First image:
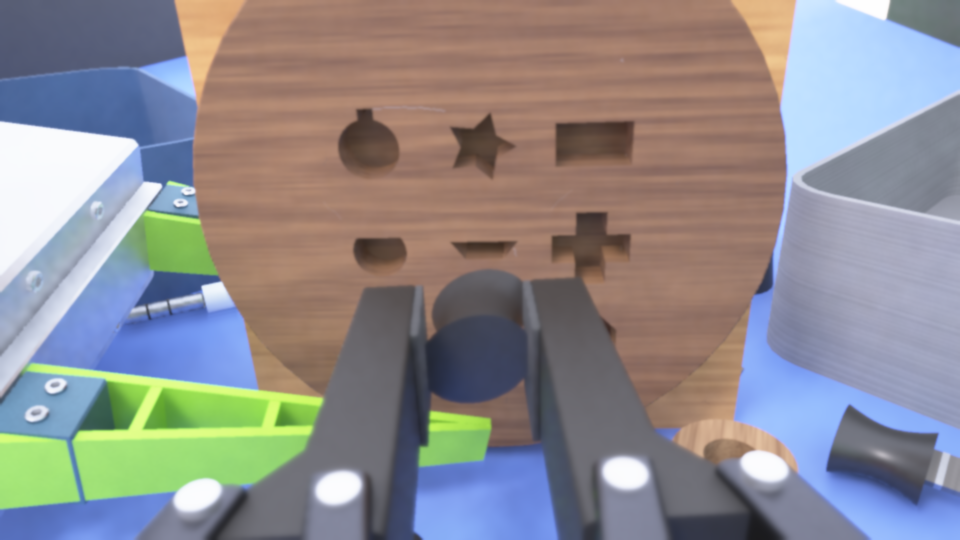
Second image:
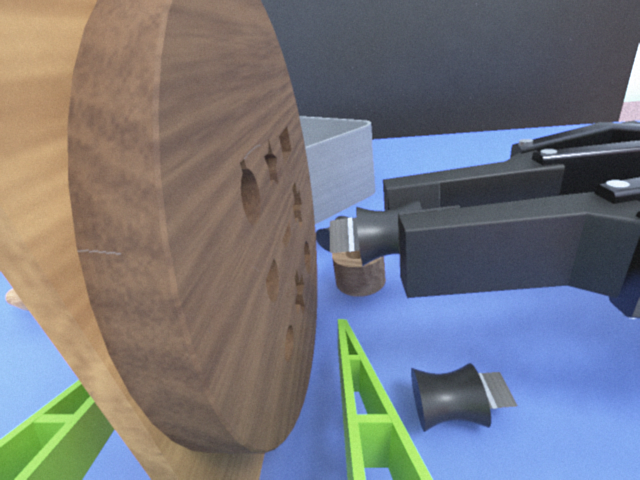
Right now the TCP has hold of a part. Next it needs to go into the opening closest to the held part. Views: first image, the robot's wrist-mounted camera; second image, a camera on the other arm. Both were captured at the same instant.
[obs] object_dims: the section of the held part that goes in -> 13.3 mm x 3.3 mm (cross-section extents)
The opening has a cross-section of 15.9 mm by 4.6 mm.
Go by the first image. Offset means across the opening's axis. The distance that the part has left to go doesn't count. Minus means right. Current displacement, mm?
-0.7 mm

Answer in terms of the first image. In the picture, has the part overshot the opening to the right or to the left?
It has overshot to the right.

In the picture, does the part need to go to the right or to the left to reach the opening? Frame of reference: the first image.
It needs to go to the left.

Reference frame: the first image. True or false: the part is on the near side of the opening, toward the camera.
False

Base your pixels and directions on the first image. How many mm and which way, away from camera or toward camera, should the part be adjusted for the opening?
2.9 mm toward the camera.

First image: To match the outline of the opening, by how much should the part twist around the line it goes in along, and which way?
Clockwise, 26°.

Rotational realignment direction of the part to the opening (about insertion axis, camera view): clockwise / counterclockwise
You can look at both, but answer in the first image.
clockwise

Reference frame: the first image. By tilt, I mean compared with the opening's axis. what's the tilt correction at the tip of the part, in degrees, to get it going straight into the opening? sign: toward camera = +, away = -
+2°

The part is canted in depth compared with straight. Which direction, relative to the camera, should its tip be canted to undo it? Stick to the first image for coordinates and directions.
Toward the camera
